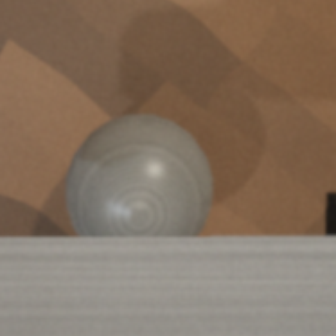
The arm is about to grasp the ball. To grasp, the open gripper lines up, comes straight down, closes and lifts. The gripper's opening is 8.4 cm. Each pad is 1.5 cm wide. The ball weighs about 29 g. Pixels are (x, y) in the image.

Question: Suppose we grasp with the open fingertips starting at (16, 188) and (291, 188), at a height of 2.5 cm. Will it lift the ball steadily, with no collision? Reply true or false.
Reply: true
